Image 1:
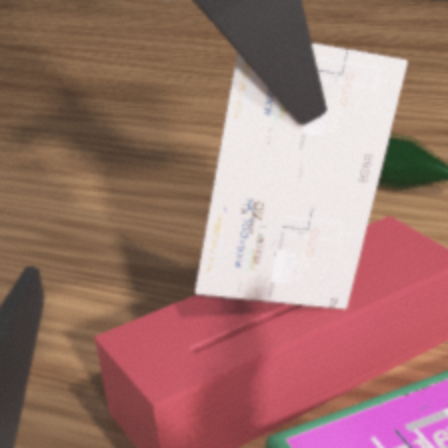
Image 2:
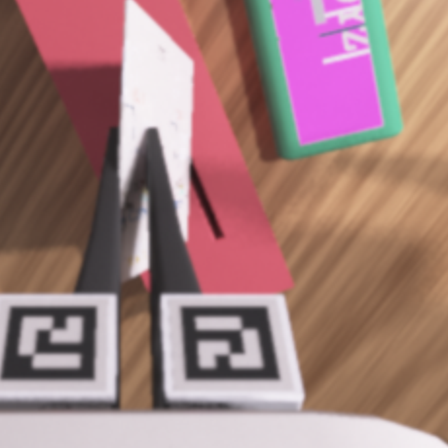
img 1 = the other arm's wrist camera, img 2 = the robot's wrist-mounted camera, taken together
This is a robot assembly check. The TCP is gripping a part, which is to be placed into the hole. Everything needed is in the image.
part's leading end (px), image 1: (272, 301)
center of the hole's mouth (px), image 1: (262, 319)
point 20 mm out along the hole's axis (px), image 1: (259, 271)
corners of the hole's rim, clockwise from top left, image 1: (190, 347), (323, 289), (328, 293), (195, 352)
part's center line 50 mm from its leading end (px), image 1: (302, 159)
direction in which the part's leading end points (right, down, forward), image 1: [-0.18, 0.92, 0.36]
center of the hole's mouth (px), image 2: (185, 159)
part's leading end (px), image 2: (188, 153)
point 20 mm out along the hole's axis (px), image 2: (188, 177)
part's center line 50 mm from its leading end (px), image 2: (157, 147)
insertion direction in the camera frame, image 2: [0.04, -0.25, 0.97]
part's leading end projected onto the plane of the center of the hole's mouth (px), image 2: (187, 147)
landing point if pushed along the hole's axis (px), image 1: (272, 318)

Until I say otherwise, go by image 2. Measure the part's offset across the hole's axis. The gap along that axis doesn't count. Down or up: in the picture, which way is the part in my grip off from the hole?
up

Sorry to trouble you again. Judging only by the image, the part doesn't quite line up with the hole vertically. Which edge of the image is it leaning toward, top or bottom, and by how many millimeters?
Top, 3.7 mm

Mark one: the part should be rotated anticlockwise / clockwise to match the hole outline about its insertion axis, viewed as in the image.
anticlockwise

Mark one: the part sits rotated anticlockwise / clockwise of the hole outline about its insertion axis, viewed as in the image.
clockwise

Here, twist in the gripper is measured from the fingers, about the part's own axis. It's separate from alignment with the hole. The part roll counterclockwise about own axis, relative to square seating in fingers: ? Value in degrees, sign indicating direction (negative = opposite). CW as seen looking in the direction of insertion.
-2

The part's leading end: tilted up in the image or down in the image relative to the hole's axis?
down

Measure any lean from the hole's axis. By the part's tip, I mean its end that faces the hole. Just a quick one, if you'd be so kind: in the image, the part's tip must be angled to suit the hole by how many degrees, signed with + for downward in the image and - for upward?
-16°

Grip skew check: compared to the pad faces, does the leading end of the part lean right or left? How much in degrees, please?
right, 13 degrees

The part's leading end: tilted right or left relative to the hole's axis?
right
